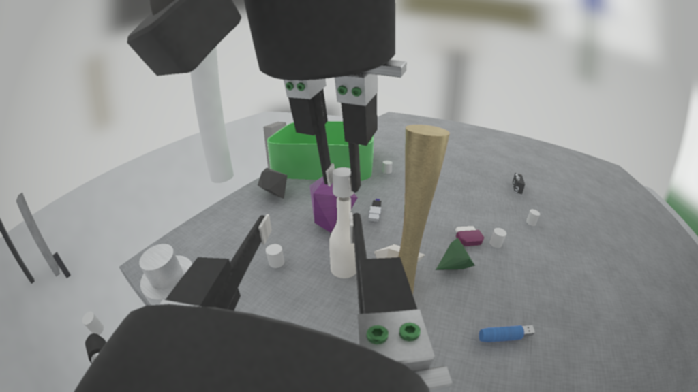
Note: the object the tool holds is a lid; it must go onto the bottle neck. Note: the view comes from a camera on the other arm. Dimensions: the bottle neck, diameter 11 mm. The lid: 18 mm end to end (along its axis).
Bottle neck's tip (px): x=343, y=198
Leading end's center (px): x=343, y=192
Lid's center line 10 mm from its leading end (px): x=343, y=181
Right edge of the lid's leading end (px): x=353, y=192
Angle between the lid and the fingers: 18°
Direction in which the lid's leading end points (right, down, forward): [0.00, 0.88, 0.48]
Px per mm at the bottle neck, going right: 1.2
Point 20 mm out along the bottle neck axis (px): x=343, y=176
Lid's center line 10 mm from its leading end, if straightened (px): x=343, y=181
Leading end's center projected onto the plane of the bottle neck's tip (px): x=343, y=198
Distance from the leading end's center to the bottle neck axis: 0.4 mm
